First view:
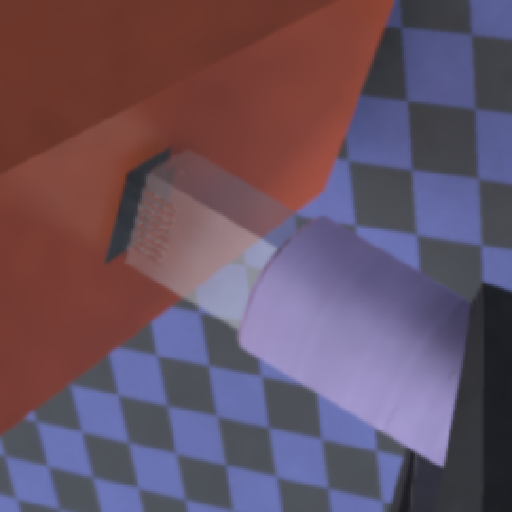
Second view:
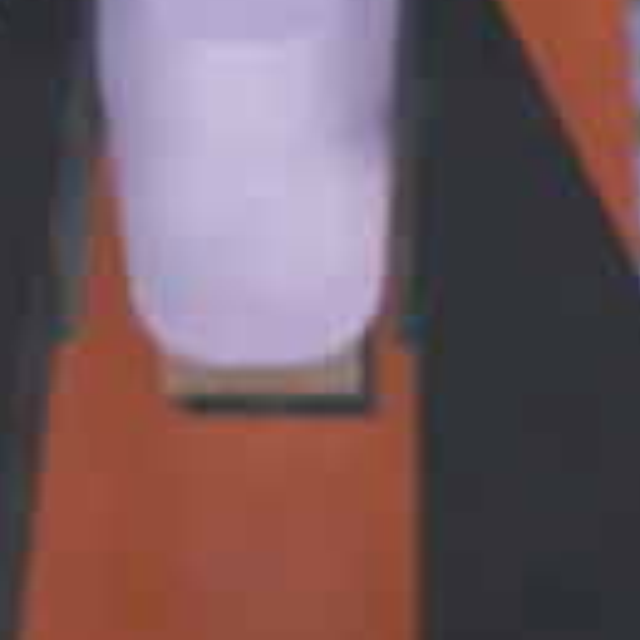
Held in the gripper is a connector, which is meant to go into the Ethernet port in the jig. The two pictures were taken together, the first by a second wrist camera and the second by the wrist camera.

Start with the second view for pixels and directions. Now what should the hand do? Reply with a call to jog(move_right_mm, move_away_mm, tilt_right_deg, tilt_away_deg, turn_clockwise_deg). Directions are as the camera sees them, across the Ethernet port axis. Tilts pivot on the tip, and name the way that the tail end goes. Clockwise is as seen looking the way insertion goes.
jog(0.8, -0.7, 0, -1, -1)
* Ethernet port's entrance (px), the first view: (137, 206)
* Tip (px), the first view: (154, 204)
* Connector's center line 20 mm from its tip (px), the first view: (322, 304)
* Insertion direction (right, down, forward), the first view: [-0.85, -0.52, 0.06]
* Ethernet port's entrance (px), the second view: (276, 360)
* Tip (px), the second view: (263, 343)
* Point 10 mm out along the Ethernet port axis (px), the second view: (274, 302)
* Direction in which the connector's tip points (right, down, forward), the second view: [-0.04, 0.51, 0.86]
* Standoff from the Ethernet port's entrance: 1.4 mm
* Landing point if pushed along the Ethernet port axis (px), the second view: (263, 350)
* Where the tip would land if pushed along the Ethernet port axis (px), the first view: (143, 197)
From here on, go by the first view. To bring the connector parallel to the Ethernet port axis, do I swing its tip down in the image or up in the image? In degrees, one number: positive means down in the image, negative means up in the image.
-1
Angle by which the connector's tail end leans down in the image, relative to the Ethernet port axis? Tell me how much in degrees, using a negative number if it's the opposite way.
-1
